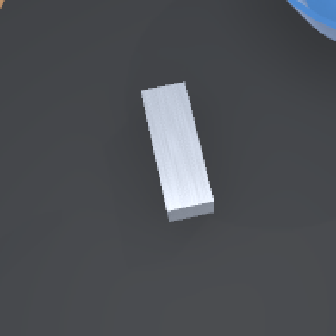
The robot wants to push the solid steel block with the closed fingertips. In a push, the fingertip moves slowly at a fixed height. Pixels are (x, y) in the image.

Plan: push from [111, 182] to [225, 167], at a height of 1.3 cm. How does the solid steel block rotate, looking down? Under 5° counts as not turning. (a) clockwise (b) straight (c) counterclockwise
c
